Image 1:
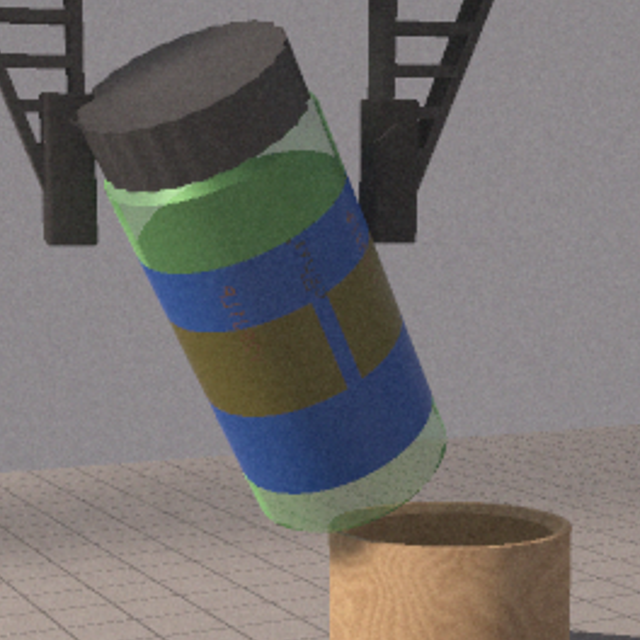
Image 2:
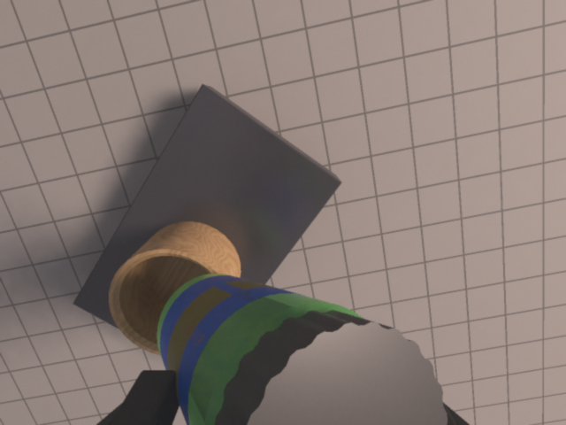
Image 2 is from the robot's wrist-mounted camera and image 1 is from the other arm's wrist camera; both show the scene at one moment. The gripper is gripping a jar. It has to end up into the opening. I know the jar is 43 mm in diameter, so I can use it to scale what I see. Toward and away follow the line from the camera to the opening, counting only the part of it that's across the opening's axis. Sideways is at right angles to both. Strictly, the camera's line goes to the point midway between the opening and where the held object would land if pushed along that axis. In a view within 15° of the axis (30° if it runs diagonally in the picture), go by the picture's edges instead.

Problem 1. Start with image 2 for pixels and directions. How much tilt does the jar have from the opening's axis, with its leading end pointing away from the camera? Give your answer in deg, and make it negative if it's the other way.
30
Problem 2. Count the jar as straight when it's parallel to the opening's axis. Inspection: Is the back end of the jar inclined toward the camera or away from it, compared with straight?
The back end is inclined 30° toward the camera.
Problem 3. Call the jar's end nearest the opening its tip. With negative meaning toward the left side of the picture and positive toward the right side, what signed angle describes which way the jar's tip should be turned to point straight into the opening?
+14°
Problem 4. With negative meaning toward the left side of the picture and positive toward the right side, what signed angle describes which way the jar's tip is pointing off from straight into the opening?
-14°
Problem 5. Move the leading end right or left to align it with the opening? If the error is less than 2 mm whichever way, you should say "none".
left
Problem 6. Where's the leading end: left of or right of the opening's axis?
right
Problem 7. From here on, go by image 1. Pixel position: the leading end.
[354, 471]
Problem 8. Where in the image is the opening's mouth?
[450, 523]
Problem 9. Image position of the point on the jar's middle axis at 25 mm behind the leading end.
[314, 379]
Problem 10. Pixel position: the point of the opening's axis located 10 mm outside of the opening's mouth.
[450, 478]
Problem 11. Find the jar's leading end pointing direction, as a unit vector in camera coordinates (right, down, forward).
[0.32, 0.75, 0.58]
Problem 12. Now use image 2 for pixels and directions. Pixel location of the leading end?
[212, 326]
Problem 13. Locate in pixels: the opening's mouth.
[169, 305]
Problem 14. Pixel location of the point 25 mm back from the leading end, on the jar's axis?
[230, 342]
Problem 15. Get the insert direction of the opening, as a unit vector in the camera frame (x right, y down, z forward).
[0.00, -0.28, 0.96]
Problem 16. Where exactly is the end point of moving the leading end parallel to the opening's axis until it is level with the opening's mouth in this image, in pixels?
[218, 310]
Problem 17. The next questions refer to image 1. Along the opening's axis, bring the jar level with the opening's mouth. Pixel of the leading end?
[354, 526]
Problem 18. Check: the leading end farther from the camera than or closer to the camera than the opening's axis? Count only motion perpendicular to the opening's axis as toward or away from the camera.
closer
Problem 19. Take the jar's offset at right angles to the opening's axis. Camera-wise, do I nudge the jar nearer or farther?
farther
